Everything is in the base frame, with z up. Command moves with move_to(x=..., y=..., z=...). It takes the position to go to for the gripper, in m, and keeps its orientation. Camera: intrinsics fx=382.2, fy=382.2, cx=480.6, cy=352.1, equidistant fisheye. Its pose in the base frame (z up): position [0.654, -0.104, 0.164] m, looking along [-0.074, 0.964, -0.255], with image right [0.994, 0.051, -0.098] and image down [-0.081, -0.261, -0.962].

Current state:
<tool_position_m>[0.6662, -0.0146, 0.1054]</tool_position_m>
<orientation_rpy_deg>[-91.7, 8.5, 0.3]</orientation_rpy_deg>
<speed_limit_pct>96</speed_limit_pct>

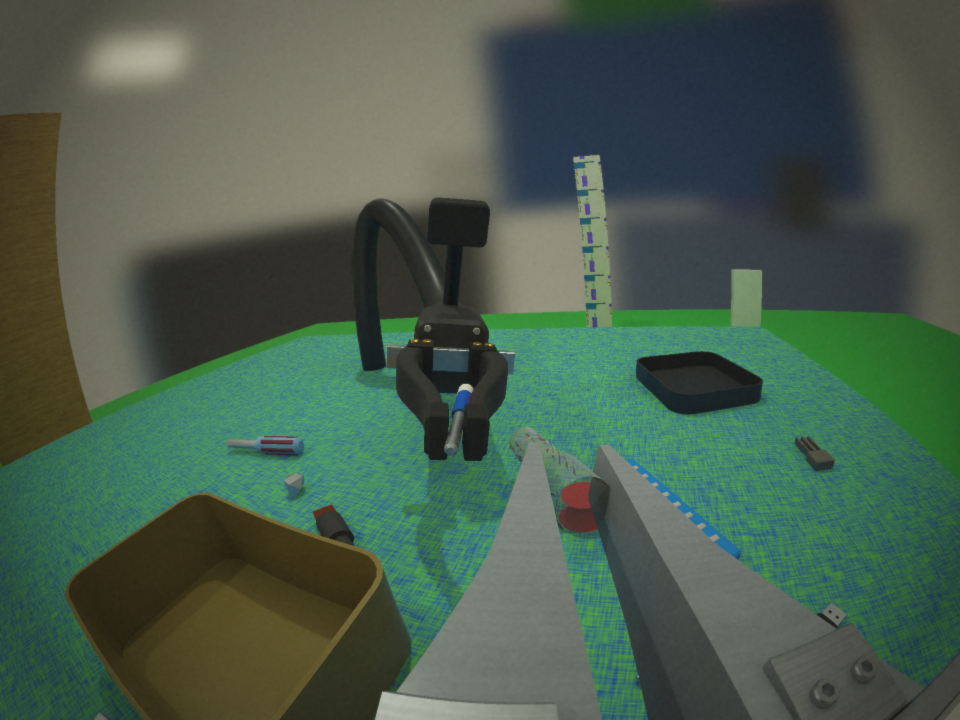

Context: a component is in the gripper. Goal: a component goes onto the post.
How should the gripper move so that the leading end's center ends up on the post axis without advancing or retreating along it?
move_to(x=0.6383, y=-0.0147, z=0.1012)
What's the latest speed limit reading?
96%
